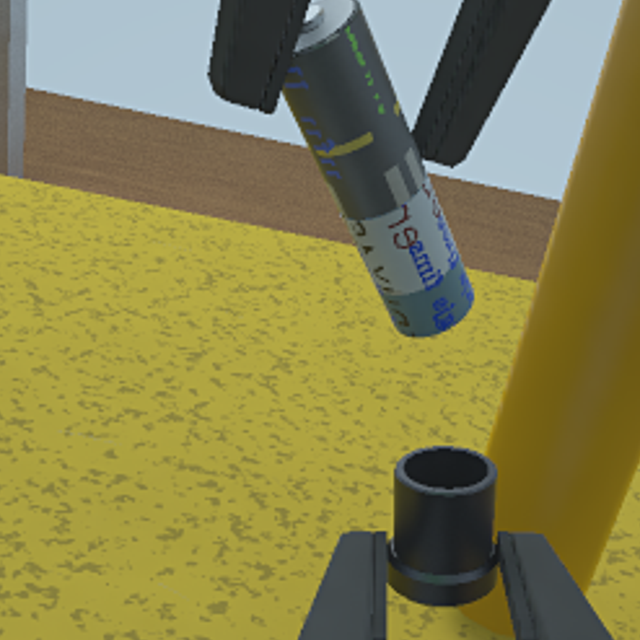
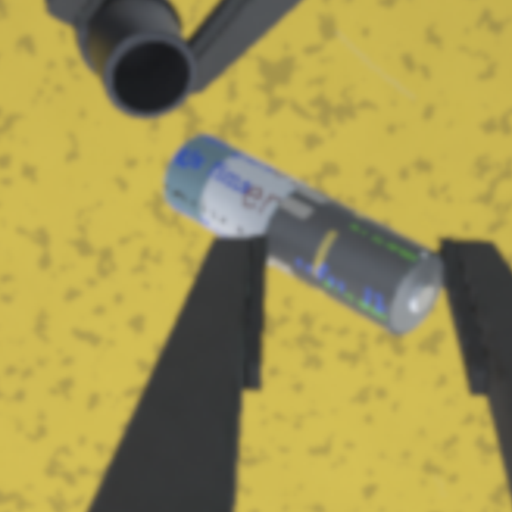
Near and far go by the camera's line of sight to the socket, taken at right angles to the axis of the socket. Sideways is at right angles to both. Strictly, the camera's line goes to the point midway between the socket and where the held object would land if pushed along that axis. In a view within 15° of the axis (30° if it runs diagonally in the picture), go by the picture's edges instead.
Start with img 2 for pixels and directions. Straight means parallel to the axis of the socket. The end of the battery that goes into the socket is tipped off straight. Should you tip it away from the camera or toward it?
away

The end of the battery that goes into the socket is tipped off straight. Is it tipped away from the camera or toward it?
toward

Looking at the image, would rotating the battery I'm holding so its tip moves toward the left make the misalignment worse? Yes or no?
Yes

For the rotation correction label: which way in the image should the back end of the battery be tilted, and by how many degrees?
Left, 26°

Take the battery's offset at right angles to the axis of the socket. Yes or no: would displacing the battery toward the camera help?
Yes

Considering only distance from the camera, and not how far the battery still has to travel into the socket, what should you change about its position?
Move it closer to the camera

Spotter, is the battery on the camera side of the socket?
No
